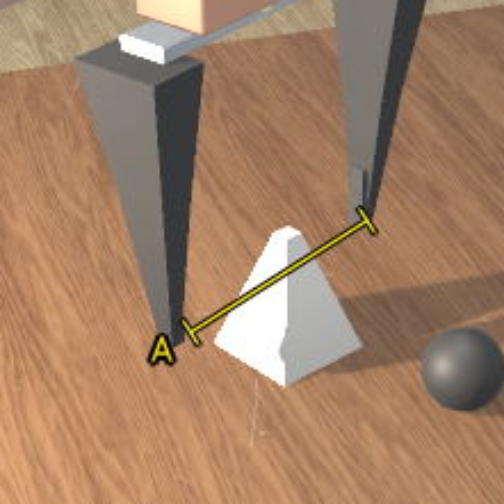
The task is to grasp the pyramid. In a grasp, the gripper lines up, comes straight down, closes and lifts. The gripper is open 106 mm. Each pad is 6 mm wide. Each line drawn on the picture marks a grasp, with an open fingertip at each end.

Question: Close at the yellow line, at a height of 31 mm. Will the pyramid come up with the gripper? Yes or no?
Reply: Yes
